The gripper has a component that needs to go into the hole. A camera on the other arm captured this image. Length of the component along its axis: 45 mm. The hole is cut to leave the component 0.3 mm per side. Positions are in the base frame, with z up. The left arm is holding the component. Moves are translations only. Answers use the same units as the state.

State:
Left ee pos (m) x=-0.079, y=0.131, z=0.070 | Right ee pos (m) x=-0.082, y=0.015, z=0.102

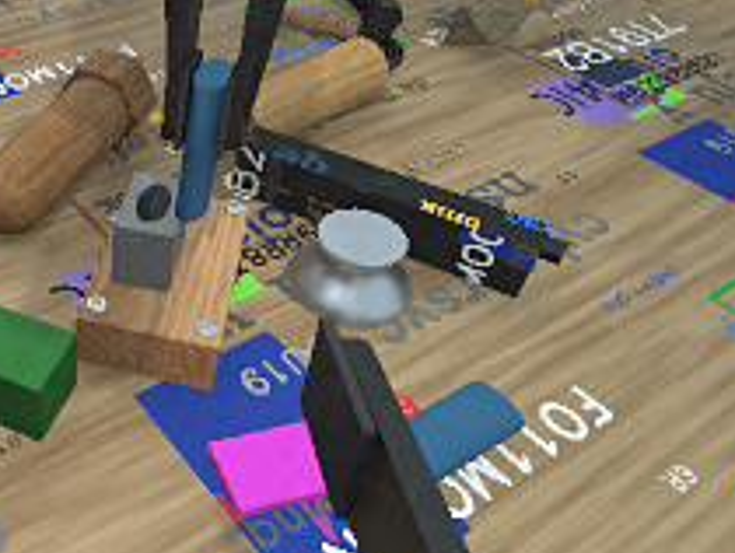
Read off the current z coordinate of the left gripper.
0.070 m
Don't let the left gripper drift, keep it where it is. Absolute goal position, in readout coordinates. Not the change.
x=-0.079, y=0.131, z=0.070
